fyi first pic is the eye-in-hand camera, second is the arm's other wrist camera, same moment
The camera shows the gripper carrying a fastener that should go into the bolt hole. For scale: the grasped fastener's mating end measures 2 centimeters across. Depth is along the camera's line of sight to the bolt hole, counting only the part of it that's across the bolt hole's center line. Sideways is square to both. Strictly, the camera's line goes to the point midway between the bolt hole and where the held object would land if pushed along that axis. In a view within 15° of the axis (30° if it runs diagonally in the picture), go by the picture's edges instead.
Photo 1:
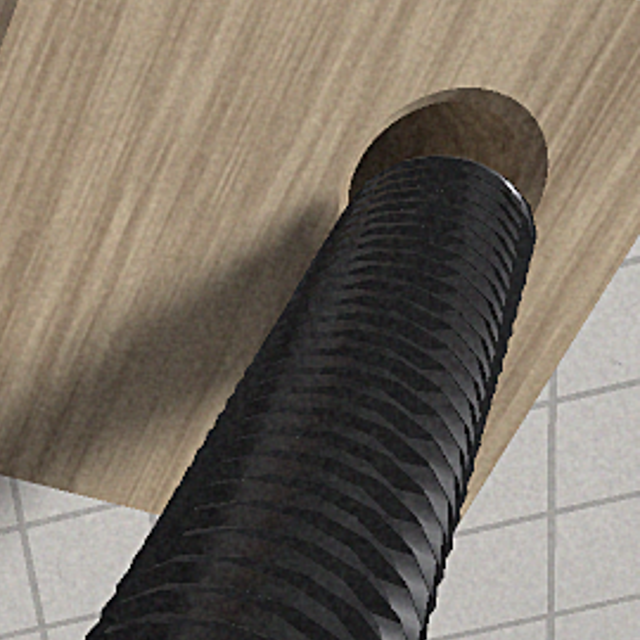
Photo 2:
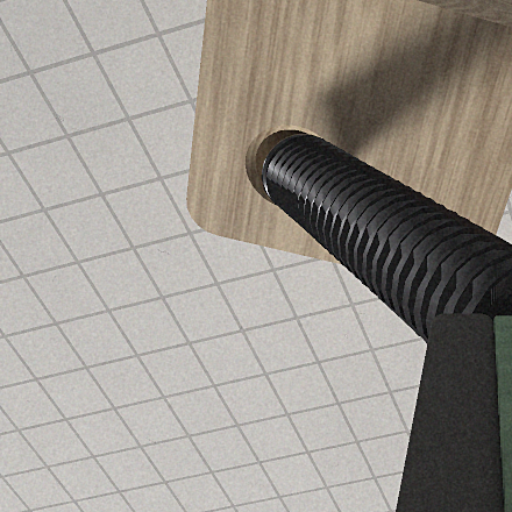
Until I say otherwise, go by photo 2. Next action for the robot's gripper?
Tilt the fastener's rear end 24 deg left and 25 deg to the far side, pivoting on its tip. Shift the fastener 2.0 mm left and 4.8 mm to the far side. Then guide it straight in.
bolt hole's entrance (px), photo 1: (442, 190)
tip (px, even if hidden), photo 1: (434, 234)
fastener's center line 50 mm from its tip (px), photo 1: (346, 436)
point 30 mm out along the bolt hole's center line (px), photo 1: (602, 276)
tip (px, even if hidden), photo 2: (300, 171)
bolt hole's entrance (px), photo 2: (292, 168)
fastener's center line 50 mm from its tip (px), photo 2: (393, 238)
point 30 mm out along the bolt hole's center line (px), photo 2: (257, 225)
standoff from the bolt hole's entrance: 7.9 mm
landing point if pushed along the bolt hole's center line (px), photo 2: (307, 158)
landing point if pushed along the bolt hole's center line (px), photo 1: (400, 213)
